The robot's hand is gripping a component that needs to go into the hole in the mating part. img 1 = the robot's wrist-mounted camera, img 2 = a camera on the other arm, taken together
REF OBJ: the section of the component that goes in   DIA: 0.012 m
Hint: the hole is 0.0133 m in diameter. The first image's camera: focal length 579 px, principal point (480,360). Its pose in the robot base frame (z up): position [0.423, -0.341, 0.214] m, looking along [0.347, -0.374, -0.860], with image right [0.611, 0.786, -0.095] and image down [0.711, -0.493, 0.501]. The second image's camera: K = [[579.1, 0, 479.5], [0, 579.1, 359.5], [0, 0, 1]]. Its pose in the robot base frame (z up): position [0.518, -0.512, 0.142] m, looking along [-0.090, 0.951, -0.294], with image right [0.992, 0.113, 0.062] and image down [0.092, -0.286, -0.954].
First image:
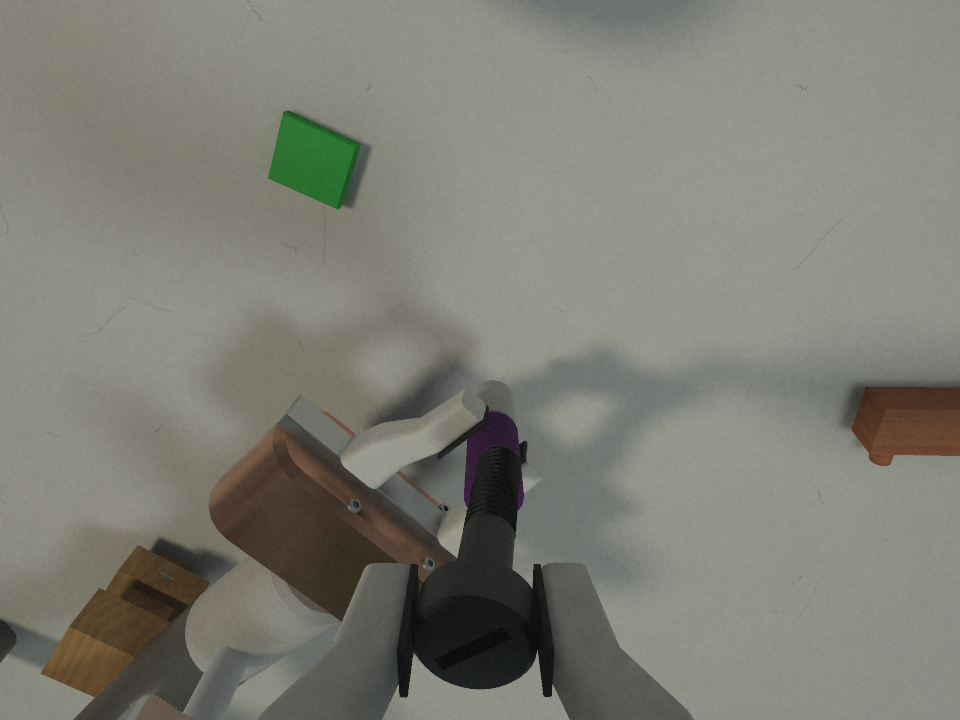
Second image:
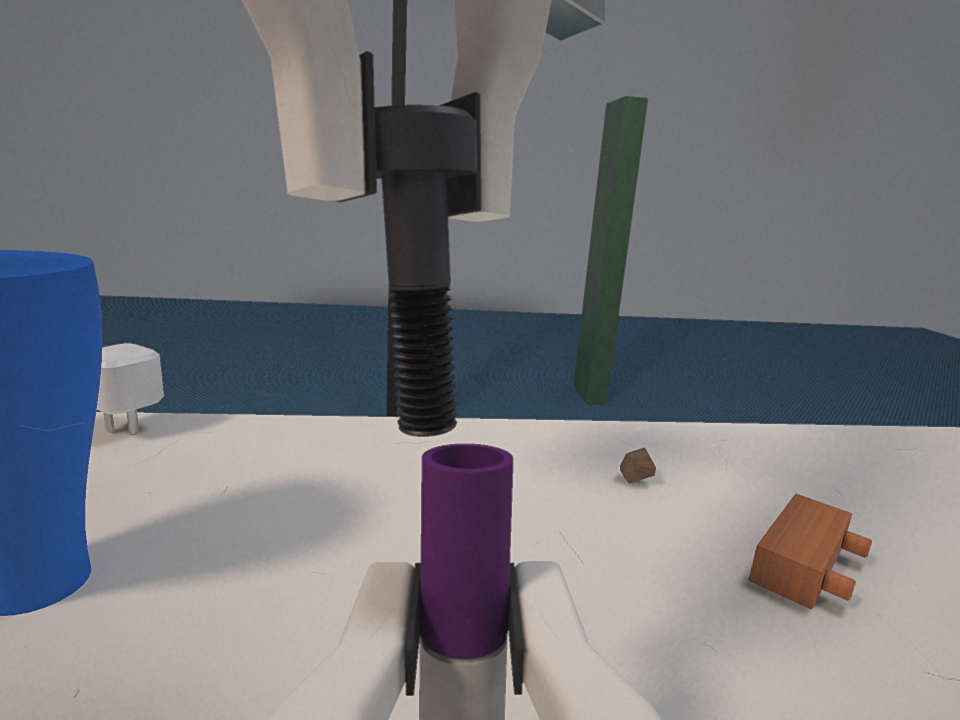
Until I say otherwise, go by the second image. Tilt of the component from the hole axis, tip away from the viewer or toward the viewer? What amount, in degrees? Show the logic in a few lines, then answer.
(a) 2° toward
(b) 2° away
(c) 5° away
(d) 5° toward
Tip at (427,427)
50 mm back along its center line: (413,162)
If it were straight, that would be at (430,165)
The difference has a component of 4.6 px toward the viewer
At about 1.05 px/mm, that's 4.6 / 1.05 = 4.4 mm
Its back end leans asin(4.4 / 50) = 5° that way, so its tip points away from the viewer
So: c
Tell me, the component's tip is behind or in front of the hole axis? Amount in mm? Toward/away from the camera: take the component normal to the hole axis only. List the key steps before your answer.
The second image: tip at (427,427), hole at (467,456)
The first image: tip at (499,463), hole at (493,496)
Let g be the gap along the axis, d the offset away from the second image's camera, and s the offset to the right in the second image
s ≈ -7.7 mm
In the second image it looks 5.7 mm out along the axis: 0.95 g + 0.31 d + 0.01 s = 5.7
In the first image it looks -8.6 mm out along the axis: 0.59 g - 0.58 d + 0.57 s = -8.6
Solving: g = 2.8 mm, d = 10.1 mm
So: 10.1 mm behind
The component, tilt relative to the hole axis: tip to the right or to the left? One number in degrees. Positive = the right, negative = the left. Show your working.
Tip at (427,427)
50 mm back along its center line: (413,162)
If it were straight, that would be at (430,165)
The difference has a component of 16.2 px to the left
At about 5.51 px/mm, that's 16.2 / 5.51 = 2.9 mm
Its back end leans asin(2.9 / 50) = 3° that way, so its tip points to the right
So: +3
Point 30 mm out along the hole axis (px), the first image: (495,574)
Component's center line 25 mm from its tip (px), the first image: (490,525)
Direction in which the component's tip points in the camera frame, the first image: [0.11, -0.40, 0.91]
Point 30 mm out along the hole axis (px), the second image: (471,291)
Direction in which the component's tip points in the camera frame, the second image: [0.03, 0.97, 0.24]
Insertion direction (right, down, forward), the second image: [-0.02, 0.99, 0.15]
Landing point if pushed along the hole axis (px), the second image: (427,440)
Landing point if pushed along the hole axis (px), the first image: (499,457)
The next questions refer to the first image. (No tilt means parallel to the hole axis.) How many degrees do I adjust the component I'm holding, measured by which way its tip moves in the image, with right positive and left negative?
-6°
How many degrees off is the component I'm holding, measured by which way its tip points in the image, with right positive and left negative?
6°
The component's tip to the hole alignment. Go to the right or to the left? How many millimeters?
1.8 mm left
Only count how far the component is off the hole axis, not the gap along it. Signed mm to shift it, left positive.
1.8 mm
